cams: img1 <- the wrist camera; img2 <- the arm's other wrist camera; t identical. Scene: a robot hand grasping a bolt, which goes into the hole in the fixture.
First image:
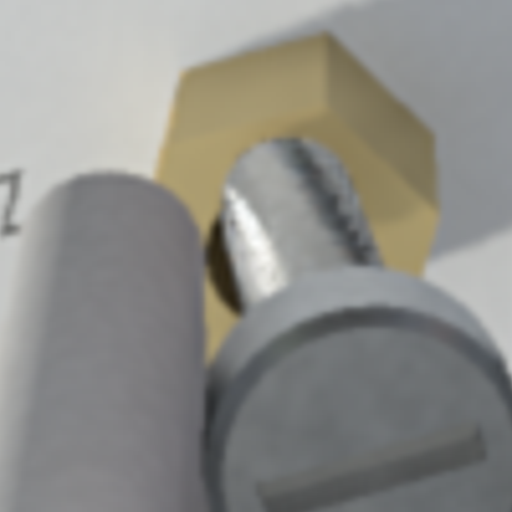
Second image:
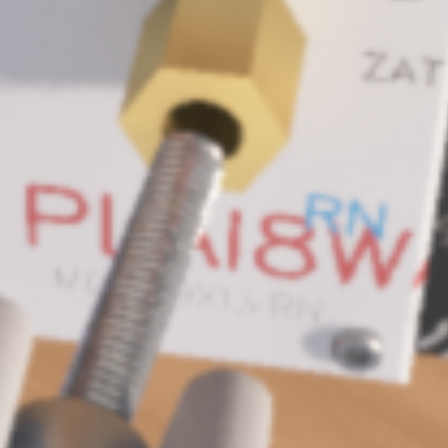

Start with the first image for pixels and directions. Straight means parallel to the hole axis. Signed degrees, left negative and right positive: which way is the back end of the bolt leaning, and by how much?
+5°
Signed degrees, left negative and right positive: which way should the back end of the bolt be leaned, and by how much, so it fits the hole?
-5°
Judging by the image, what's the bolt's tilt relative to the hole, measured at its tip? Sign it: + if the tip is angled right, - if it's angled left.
-5°
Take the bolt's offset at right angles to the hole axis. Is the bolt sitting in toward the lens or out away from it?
in
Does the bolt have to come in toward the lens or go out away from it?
out
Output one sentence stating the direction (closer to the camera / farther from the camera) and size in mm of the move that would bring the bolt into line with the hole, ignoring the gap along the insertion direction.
Move it 2.7 mm farther from the camera.
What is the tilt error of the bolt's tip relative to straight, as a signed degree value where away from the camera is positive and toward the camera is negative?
+2°
